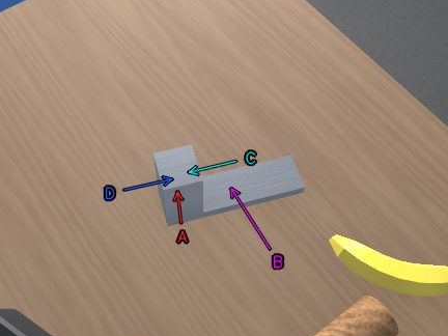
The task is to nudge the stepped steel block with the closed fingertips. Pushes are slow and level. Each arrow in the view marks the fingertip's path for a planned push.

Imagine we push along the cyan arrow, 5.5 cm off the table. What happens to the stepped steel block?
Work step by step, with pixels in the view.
The push goes from (236, 161) to (189, 172).
In the view, it goes mostly left.
The center of mass is at (201, 186). Projected to the push's height, it's at (200, 169).
The push's line passes through the center of mass.
Pushing left, through the center of mass, slides it with almost no turn.
Answer: It slides along with almost no turn.
